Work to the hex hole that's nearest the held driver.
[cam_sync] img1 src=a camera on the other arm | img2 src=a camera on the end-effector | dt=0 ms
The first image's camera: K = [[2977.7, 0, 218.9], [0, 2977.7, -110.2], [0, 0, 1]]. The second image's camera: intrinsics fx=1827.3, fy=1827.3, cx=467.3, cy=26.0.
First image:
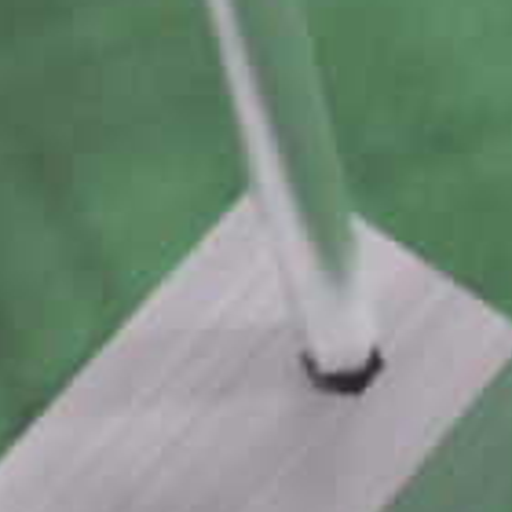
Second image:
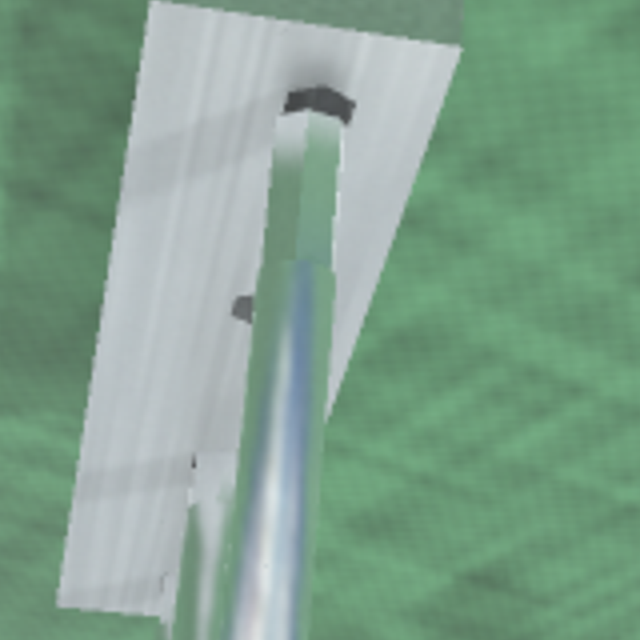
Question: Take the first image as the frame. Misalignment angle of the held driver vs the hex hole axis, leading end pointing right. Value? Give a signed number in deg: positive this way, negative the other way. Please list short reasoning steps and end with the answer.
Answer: Leading end at (339, 339)
30 mm back along its center line: (279, 124)
If it were straight, that would be at (341, 46)
The difference has a component of 61.0 px left
At about 20.88 px/mm, that's 61.0 / 20.88 = 2.9 mm
Its tail end leans asin(2.9 / 30) = 6° that way, so its leading end points right
Answer: 6
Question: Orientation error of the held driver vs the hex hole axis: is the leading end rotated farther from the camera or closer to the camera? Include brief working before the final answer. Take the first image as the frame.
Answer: If it were straight, the held driver would be seen about 28° from end-on
It's seen about 20° from end-on
Its tail end leans 28 - 20 = 8° closer to the camera, so its leading end points farther from the camera
Answer: Farther
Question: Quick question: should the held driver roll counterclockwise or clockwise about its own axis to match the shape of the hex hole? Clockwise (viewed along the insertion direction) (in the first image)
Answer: Clockwise
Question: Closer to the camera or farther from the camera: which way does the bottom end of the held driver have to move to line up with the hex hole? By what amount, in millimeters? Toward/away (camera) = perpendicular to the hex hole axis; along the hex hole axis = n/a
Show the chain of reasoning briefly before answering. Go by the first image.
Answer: The first image: leading end at (339, 339), hex hole at (342, 360)
The second image: leading end at (310, 123), hex hole at (319, 109)
Let g be the gap along the axis, d the offset away from the first image's camera, and s the offset to the right in the first image
s ≈ -0.2 mm
In the first image it looks 1.1 mm out along the axis: 0.46 g + 0.89 d = 1.1
In the second image it looks 0.9 mm out along the axis: 0.79 g - 0.53 d - 0.31 s = 0.9
Solving: g = 1.4 mm, d = 0.5 mm
Answer: Closer, 0.5 mm
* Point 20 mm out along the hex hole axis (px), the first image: (344, 178)
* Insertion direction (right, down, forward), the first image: [0.03, 0.59, 0.81]
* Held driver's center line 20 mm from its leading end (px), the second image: (281, 442)
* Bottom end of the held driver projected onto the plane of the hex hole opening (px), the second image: (311, 105)
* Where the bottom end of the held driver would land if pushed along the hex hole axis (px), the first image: (338, 351)
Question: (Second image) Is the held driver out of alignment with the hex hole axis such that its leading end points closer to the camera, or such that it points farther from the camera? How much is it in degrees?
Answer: Closer, 10°
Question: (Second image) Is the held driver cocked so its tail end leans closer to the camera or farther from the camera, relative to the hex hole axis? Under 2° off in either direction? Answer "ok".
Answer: Farther
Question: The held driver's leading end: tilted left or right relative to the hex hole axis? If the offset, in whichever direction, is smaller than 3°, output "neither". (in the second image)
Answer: neither
